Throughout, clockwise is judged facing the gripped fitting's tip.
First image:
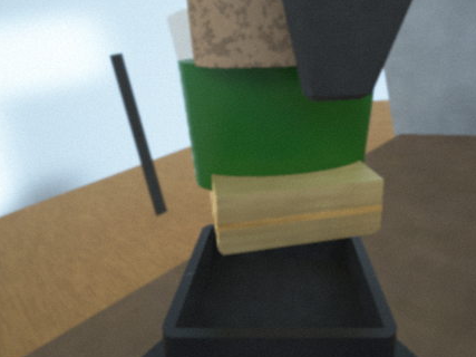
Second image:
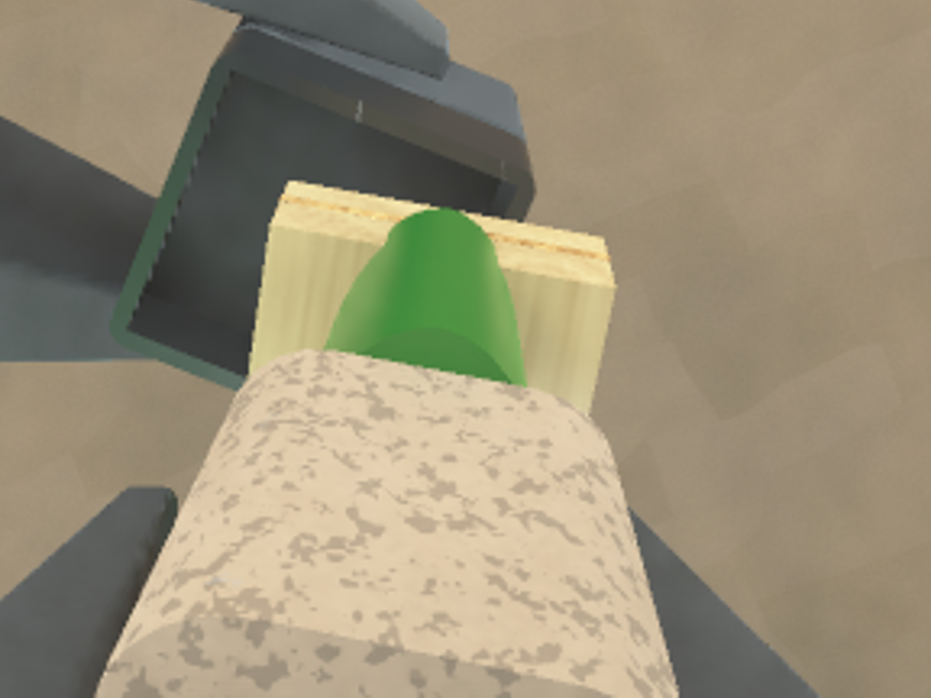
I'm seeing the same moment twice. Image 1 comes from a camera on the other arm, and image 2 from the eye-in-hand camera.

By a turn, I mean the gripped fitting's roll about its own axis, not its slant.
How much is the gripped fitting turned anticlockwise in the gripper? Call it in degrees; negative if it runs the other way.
7
